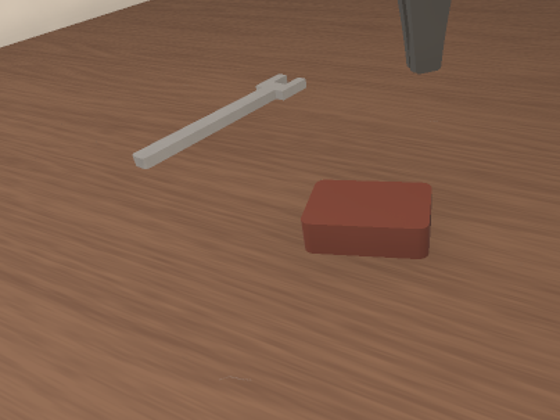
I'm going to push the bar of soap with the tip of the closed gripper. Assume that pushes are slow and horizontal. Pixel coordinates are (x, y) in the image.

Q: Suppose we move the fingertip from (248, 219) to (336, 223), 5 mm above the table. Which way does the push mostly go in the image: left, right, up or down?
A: right

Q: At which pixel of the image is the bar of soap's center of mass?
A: (369, 217)

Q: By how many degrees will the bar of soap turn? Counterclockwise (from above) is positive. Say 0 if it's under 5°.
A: 0
